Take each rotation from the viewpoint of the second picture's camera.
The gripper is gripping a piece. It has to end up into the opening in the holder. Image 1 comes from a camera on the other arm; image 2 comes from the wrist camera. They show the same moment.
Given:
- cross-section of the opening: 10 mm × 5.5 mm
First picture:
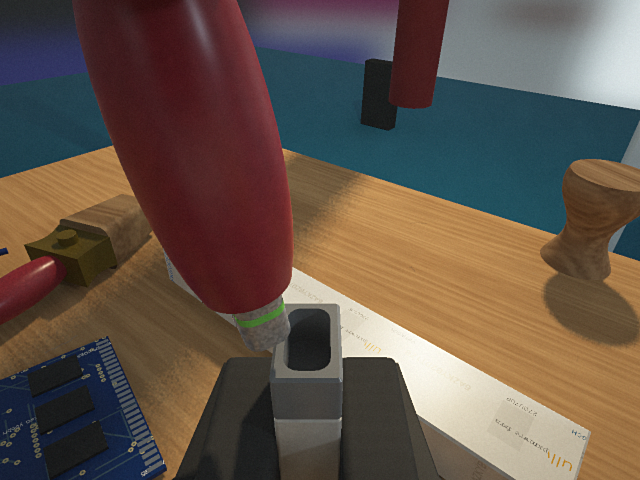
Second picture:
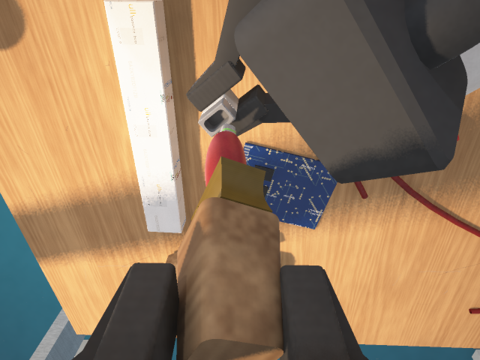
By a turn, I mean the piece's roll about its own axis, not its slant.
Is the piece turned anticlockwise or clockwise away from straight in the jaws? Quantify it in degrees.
clockwise, 23°
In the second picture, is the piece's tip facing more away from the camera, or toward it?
away
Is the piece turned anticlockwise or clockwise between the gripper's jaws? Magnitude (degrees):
clockwise, 23°
